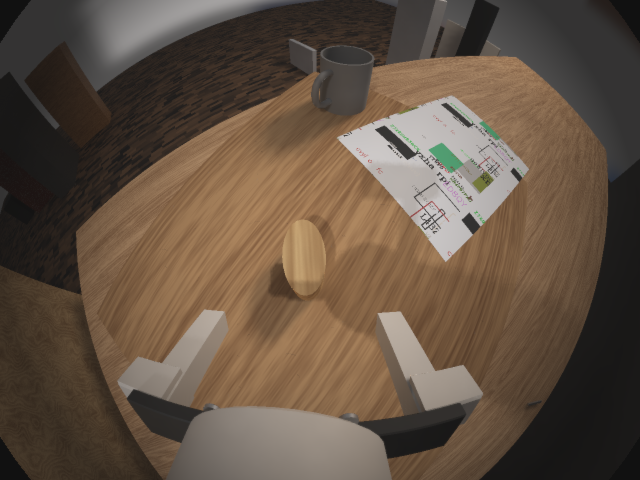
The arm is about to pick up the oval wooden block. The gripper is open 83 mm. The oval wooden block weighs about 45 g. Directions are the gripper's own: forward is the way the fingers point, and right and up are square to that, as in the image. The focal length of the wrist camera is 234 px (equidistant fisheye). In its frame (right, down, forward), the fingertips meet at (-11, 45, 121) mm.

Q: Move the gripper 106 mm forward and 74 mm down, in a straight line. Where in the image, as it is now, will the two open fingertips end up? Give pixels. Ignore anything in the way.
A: (271, 323) and (347, 323)

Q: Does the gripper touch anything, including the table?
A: Yes.

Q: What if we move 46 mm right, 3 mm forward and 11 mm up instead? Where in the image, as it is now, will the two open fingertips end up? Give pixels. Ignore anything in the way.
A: (307, 302) and (448, 295)

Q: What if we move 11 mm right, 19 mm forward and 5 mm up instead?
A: (252, 298) and (386, 297)

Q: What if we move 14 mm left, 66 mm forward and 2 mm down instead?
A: (239, 277) and (340, 278)

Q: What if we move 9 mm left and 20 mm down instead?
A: (220, 344) and (357, 348)

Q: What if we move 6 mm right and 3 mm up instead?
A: (236, 316) and (386, 316)

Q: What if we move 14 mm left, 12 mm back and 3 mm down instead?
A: (198, 333) and (352, 340)

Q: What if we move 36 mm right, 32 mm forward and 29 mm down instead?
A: (297, 330) and (408, 325)

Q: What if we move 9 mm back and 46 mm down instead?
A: (237, 383) and (369, 386)
